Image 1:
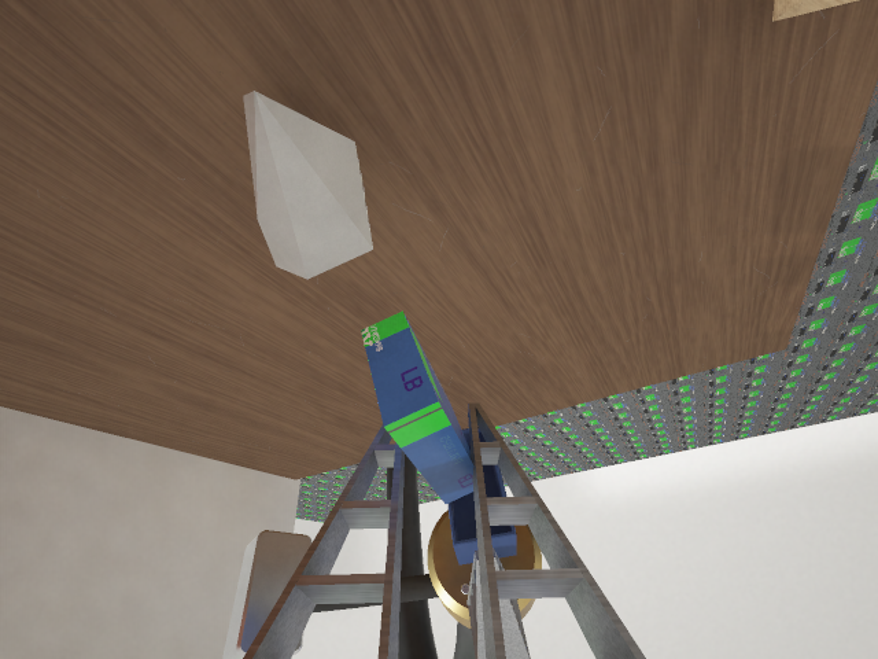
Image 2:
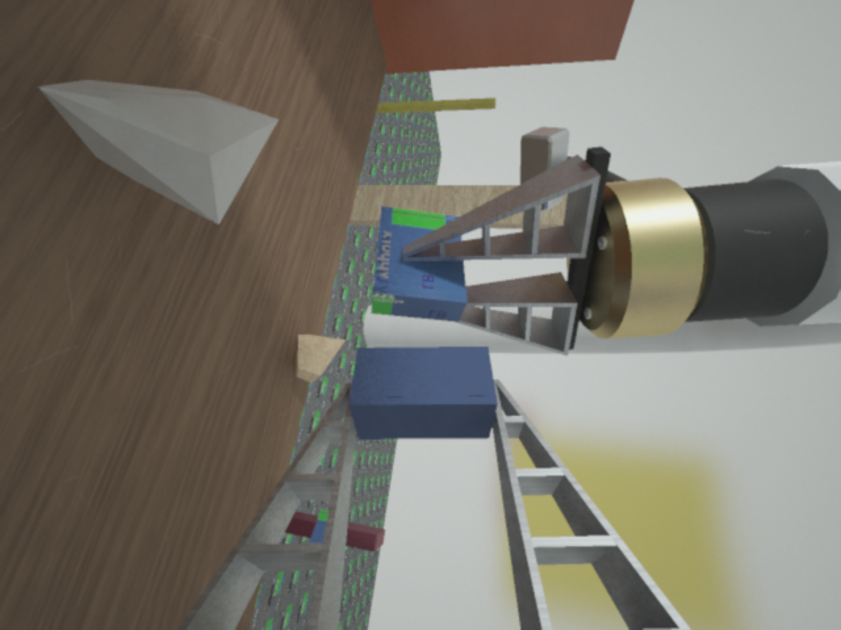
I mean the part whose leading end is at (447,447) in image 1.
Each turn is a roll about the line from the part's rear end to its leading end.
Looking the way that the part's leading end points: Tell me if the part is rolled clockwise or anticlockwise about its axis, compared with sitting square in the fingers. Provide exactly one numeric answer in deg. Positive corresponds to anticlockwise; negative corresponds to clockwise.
+16.7

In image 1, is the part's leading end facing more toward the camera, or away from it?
Away

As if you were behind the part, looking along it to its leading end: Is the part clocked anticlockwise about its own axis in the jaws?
Yes

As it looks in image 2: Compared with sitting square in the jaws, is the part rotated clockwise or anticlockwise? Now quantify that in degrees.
Clockwise, 16.7°

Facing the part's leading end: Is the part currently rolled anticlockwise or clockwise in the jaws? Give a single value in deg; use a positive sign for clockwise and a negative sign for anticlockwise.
+16.7
